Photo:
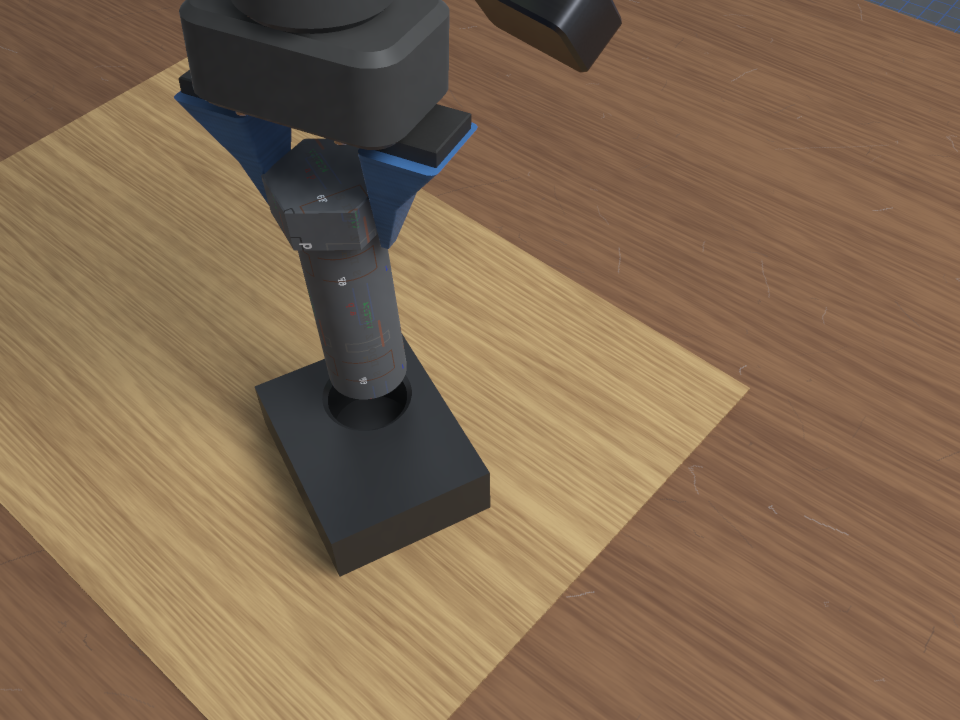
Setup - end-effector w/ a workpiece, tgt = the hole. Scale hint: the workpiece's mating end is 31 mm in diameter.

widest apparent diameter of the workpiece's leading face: 78 px
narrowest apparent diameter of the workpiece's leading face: 58 px
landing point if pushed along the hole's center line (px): (371, 392)
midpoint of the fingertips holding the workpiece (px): (333, 227)
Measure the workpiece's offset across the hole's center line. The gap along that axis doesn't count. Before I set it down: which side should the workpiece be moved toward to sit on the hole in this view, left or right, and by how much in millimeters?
Left, 2.0 millimeters
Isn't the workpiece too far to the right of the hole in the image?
Yes
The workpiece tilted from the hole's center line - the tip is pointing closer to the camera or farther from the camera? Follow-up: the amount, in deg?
2° closer
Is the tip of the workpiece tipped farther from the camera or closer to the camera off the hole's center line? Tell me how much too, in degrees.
2° closer
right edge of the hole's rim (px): (406, 388)
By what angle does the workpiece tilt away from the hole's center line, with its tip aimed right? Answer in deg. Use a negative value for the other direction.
2
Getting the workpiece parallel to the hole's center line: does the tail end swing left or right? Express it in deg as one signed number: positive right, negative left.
2
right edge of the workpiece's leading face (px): (406, 362)
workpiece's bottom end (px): (368, 369)
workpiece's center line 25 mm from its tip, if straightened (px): (361, 327)
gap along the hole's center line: 15.4 mm
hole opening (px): (367, 394)
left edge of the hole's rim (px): (327, 400)
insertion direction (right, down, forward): [0.01, 0.63, 0.77]
